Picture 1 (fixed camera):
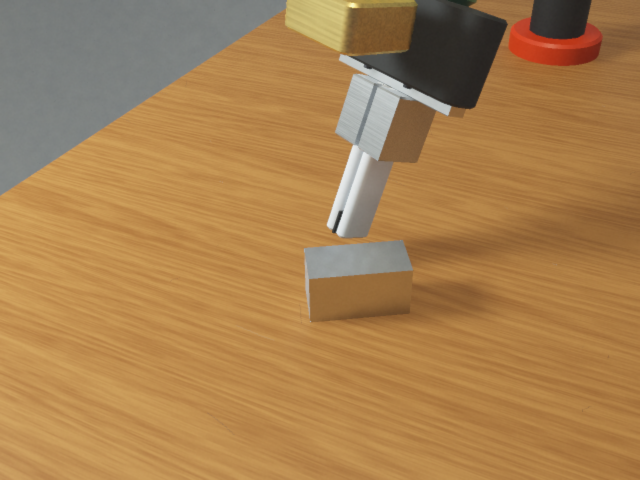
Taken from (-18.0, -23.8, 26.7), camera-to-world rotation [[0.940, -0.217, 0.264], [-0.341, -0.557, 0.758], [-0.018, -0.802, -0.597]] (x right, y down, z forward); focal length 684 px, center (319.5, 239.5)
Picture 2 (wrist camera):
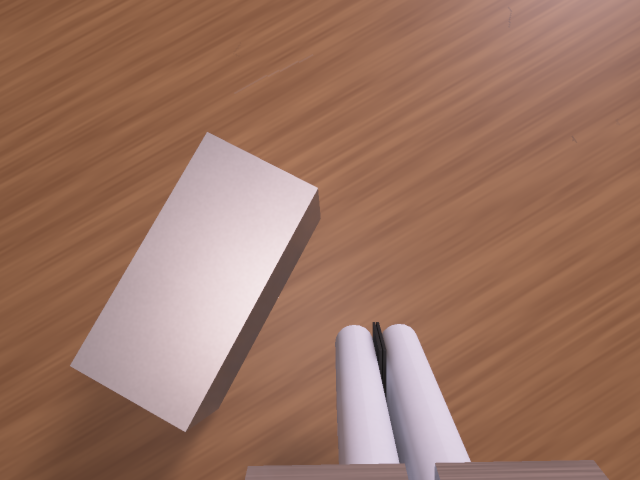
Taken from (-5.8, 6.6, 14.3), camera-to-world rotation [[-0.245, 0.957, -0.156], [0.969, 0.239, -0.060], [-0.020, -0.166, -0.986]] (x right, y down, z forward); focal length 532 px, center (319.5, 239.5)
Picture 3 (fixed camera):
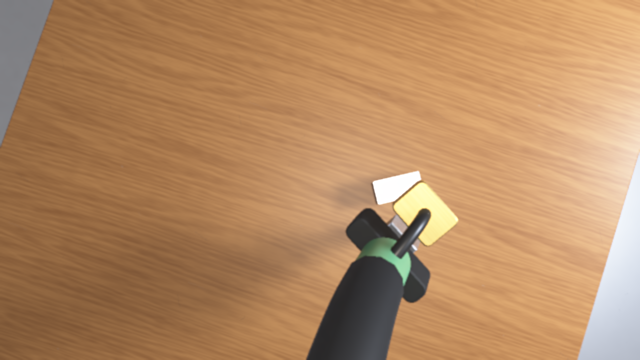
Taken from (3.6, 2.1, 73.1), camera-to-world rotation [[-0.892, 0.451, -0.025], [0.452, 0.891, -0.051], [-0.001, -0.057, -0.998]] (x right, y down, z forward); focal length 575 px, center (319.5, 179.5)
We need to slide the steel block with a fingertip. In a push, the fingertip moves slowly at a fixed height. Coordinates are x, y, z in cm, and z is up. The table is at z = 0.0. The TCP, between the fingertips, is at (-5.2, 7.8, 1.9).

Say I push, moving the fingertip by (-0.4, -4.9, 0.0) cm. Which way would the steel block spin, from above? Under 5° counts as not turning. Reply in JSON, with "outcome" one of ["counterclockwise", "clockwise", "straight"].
{"outcome": "clockwise"}

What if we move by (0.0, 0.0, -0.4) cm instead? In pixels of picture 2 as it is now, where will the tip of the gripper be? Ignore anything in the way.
(375, 369)

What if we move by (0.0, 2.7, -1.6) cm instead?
(475, 392)

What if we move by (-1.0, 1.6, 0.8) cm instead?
(462, 346)

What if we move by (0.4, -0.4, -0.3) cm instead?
(353, 383)
